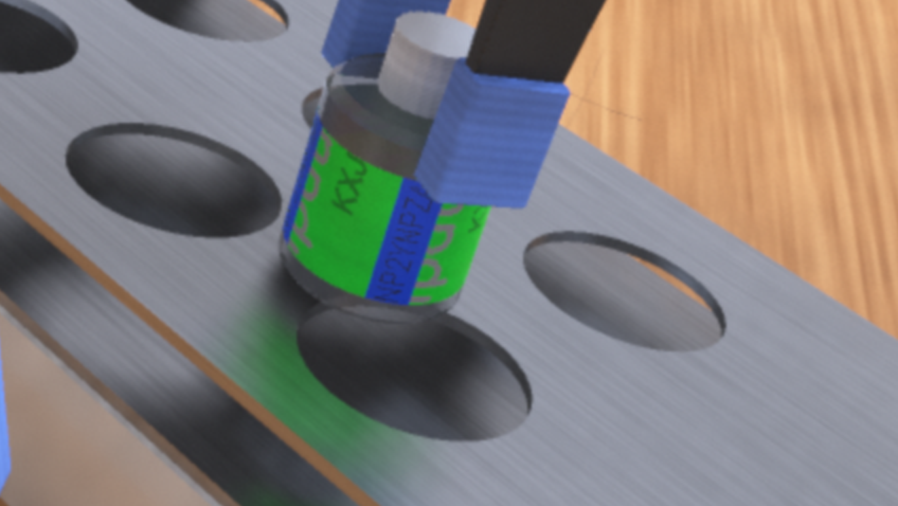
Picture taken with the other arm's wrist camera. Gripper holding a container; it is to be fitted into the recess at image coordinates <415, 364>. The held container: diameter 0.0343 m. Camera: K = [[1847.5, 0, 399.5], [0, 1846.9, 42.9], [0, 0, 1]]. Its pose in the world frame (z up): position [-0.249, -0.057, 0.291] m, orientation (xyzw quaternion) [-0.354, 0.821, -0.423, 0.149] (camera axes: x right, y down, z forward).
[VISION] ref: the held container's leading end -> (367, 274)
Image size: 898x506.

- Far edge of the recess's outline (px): (432, 306)
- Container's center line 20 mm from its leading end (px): (397, 181)
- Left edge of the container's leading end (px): (288, 247)
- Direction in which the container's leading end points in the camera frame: [-0.27, 0.87, 0.40]
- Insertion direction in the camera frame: [-0.29, 0.88, 0.37]
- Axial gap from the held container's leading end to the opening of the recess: 2 mm
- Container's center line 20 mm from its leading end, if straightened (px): (399, 179)
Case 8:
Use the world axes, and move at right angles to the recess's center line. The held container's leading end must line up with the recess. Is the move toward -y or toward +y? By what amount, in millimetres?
10 mm +y
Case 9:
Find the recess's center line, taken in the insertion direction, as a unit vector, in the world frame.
[0.00, 0.34, -0.94]
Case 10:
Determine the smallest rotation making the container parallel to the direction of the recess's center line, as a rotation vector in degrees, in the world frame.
[2, 1, 0]
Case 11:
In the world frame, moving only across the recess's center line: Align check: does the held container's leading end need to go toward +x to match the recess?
No
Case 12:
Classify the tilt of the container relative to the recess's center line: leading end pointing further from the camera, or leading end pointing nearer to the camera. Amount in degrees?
2° further
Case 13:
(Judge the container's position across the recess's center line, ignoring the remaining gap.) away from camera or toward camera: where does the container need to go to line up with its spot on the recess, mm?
toward camera, 21 mm
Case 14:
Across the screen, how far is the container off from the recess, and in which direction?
13 mm to the left
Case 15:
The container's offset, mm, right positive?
-13 mm
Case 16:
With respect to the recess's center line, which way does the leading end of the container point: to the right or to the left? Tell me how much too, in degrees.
1° right
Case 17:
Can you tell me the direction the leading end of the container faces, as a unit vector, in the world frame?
[0.01, 0.30, -0.95]
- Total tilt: 2°
